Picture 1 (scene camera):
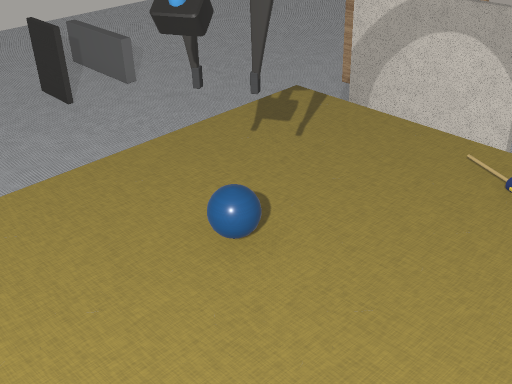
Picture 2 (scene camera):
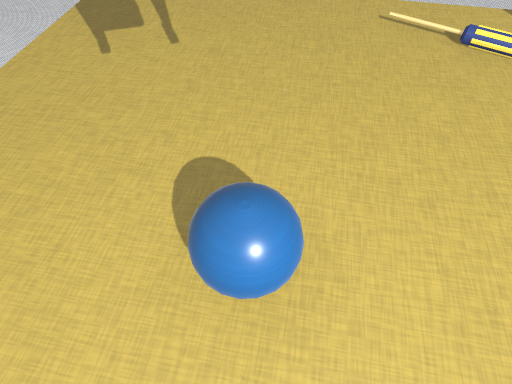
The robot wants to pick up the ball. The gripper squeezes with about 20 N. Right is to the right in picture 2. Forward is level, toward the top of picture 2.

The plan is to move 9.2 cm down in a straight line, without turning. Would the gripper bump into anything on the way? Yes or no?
No
